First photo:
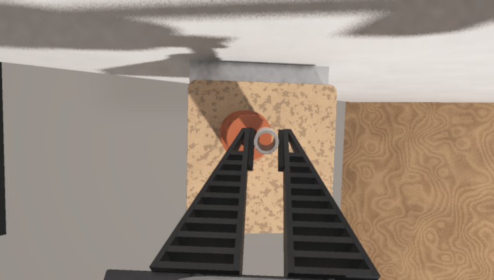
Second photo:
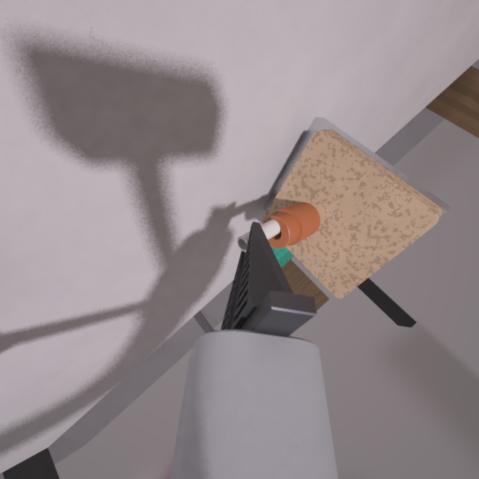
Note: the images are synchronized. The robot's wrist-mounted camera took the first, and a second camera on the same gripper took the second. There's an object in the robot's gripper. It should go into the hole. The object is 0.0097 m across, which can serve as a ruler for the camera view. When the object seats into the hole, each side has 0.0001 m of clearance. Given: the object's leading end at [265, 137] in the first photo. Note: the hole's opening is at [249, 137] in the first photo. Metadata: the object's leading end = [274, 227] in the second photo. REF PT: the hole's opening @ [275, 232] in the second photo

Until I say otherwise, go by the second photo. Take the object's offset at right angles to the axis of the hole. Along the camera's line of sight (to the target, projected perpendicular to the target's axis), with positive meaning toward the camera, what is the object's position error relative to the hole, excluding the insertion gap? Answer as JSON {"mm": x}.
{"mm": 6.1}
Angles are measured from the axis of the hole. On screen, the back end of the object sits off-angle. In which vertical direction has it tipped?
Down
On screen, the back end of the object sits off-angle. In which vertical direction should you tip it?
Up
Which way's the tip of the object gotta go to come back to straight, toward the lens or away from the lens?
Away
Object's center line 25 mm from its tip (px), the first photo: [266, 141]
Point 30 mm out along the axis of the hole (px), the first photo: [258, 143]
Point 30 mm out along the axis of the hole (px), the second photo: [244, 247]
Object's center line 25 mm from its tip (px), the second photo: [245, 243]
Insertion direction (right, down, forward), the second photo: [0.68, -0.30, 0.67]
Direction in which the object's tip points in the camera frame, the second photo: [0.73, -0.39, 0.56]
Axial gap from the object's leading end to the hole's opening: 5.9 mm
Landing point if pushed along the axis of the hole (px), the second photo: [279, 224]
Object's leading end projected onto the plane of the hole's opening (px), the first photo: [263, 136]
